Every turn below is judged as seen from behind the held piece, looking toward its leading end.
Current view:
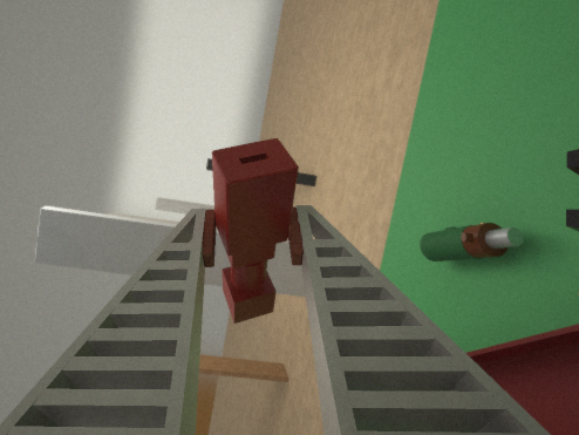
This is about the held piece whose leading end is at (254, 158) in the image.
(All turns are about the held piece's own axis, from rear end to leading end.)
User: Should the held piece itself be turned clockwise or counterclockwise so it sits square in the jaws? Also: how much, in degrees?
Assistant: Counterclockwise, 19°
